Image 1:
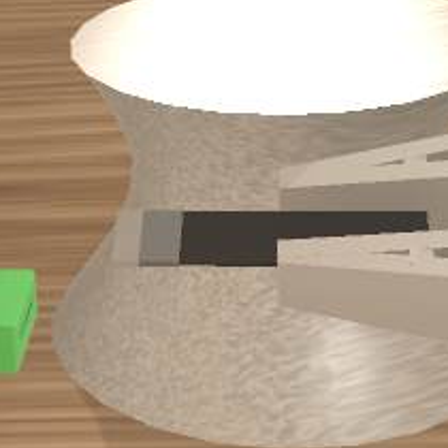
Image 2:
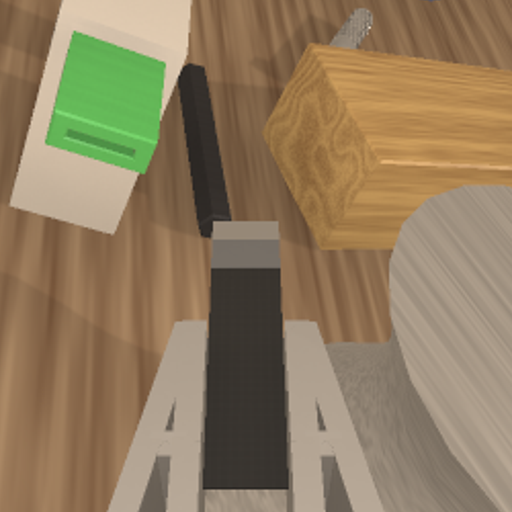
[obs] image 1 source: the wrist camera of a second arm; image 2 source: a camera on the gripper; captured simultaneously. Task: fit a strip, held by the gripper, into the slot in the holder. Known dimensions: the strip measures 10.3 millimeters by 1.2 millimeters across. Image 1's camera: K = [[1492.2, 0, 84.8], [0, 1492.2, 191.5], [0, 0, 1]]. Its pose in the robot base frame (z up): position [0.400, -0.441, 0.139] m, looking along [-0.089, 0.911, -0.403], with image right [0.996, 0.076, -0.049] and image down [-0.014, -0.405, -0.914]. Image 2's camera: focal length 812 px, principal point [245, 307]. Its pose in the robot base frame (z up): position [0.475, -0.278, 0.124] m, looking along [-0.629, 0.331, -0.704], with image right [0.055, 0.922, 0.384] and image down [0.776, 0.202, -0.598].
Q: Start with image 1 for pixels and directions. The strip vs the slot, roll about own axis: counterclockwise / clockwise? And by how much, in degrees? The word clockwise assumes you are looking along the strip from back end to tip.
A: Counterclockwise, 23 degrees
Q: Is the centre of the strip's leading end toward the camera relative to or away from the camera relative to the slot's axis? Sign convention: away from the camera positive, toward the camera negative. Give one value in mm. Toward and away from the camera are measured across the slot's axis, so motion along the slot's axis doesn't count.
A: 21.0
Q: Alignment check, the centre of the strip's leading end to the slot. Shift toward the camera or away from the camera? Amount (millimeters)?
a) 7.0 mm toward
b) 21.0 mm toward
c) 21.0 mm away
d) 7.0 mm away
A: b
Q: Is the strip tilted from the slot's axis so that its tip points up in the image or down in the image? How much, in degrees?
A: Down, 1 degree
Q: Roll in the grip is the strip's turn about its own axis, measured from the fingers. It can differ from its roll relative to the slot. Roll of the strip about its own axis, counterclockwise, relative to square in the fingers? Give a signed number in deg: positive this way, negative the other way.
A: 0
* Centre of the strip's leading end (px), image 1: [115, 238]
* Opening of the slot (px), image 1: [27, 320]
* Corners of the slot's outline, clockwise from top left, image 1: [33, 296], [34, 306], [21, 344], [20, 334]
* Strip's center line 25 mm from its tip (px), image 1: [281, 238]
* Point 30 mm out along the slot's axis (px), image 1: [246, 324]
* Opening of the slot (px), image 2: [100, 144]
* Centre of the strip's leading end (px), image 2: [245, 224]
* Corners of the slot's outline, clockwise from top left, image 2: [68, 130], [135, 151], [132, 158], [65, 137]
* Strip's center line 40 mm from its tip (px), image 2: [245, 442]
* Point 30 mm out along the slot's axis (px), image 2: [76, 287]
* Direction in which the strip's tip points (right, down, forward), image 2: [0.00, -0.75, 0.66]
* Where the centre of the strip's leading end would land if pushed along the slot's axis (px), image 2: [245, 184]
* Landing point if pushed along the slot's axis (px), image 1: [53, 237]
